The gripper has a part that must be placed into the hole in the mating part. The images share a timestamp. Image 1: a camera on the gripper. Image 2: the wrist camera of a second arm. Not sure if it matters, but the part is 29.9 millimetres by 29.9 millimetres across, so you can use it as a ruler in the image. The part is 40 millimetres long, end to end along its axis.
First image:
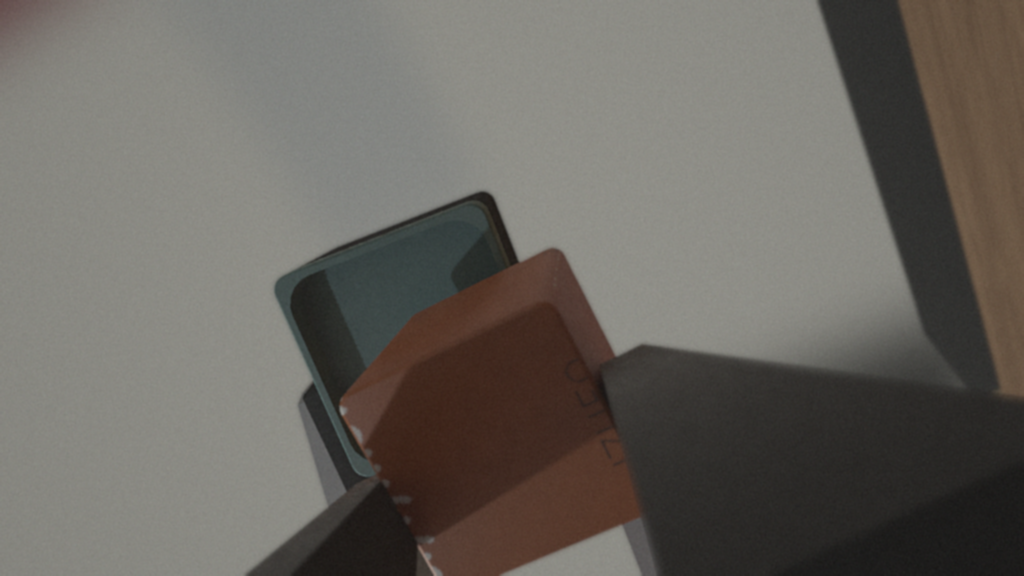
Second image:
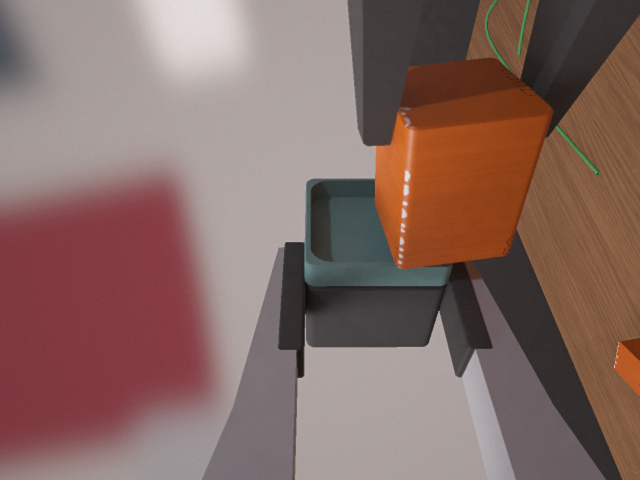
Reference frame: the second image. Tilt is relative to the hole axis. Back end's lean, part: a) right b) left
b
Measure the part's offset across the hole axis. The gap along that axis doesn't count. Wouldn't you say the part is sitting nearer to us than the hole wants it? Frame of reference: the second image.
Yes
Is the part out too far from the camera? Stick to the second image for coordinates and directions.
No
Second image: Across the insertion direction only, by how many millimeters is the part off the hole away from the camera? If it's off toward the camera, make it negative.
-3.0 mm
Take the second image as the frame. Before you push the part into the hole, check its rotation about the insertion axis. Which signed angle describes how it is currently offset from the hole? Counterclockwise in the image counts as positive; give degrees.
+6.0°
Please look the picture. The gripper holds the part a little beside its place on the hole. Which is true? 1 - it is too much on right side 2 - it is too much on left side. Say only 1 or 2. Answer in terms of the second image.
1
